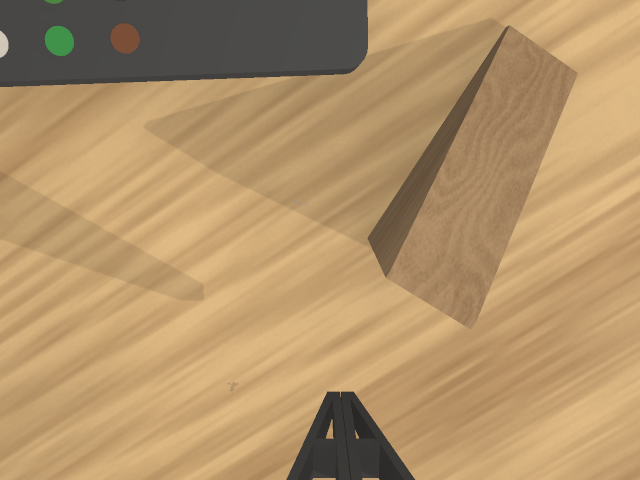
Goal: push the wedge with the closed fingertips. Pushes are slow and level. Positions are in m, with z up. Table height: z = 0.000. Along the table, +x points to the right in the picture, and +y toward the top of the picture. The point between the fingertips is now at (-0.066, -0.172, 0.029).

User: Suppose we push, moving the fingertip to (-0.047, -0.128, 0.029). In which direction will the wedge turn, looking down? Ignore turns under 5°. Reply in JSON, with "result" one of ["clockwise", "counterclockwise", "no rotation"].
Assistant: {"result": "clockwise"}

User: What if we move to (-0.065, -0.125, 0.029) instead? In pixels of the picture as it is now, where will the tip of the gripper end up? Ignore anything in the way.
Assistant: (345, 220)

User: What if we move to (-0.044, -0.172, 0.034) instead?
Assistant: (426, 410)

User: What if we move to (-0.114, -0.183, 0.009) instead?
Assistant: (177, 401)
